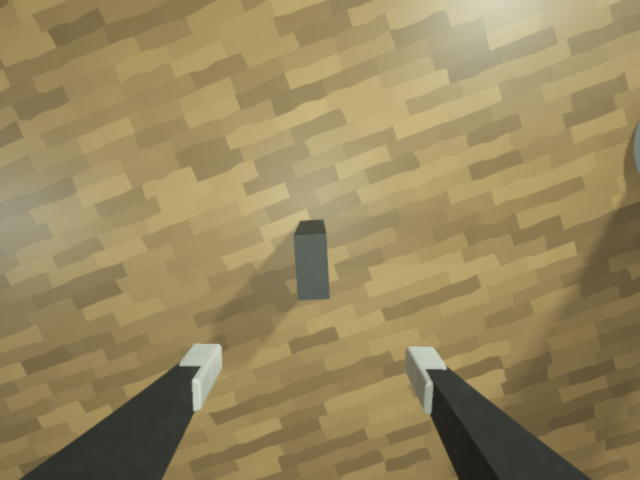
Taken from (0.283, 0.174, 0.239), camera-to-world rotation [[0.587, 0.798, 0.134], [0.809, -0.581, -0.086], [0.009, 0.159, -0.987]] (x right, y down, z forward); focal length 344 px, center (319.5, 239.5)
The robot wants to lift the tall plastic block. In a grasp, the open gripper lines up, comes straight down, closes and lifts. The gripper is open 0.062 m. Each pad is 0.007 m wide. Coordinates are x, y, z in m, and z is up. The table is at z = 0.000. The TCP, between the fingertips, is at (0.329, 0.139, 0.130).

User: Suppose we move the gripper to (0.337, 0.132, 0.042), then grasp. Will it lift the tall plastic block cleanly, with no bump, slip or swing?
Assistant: No

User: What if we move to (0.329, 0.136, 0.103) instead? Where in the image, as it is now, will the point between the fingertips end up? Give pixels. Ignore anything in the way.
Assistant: (309, 329)

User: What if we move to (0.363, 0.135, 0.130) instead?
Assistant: (361, 437)

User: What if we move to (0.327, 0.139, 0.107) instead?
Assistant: (311, 326)

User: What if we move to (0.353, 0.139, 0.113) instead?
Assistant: (348, 380)

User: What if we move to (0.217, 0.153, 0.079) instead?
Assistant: (189, 90)

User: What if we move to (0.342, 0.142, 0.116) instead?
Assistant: (339, 359)

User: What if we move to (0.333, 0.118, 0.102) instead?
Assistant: (280, 360)
